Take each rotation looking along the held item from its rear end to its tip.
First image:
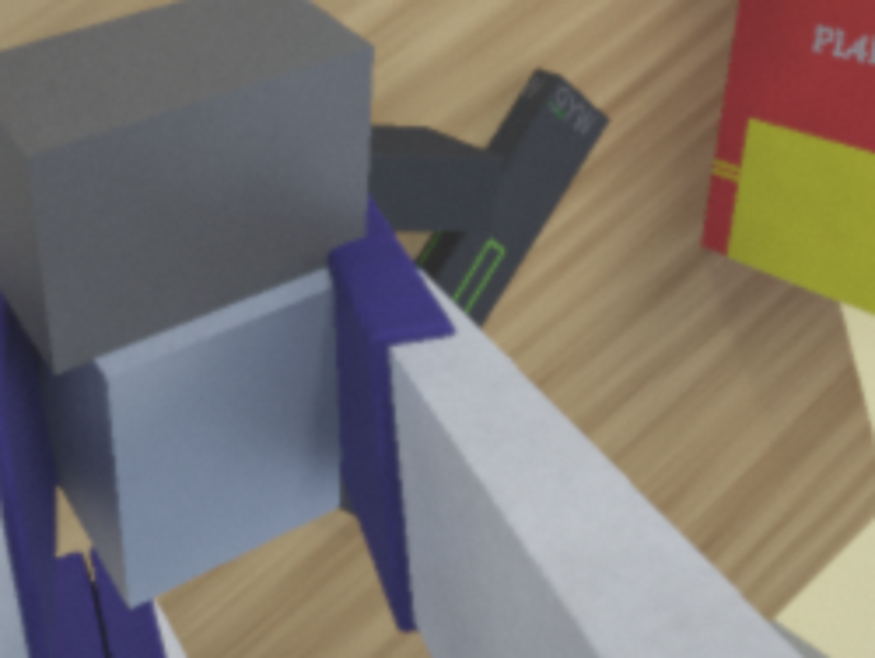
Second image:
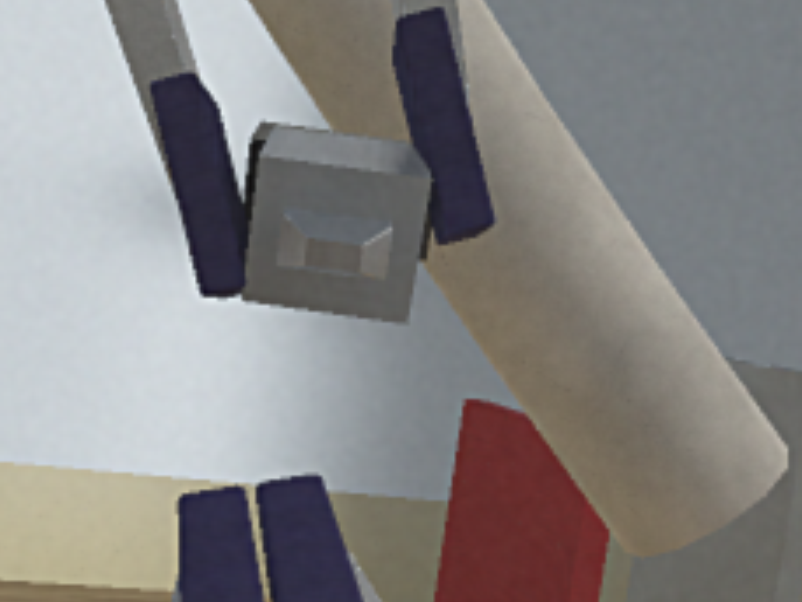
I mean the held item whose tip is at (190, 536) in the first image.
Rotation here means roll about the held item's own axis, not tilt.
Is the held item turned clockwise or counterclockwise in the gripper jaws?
Counterclockwise

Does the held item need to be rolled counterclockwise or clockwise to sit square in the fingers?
Clockwise
